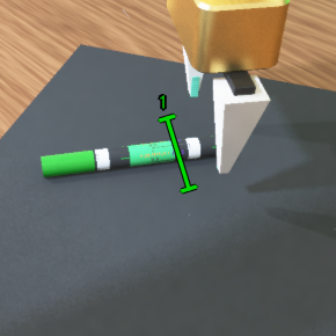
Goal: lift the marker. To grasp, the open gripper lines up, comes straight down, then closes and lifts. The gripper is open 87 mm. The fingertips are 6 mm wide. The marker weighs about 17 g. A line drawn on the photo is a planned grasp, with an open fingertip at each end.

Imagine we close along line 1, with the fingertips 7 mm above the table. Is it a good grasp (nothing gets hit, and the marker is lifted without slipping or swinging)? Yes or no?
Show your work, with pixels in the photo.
Open fingertips: (167, 118) and (188, 188)
Way in: clear.
The fingers overlap it by 9 mm from their tips.
Width at the pads: 15 mm
Once gripped, the pads press on it head-on.
Weight: about 17 g
Center of mass: (130, 156), 37 mm horizontally from the middle of where it's gripped
The pads can hold that.
Answer: Yes
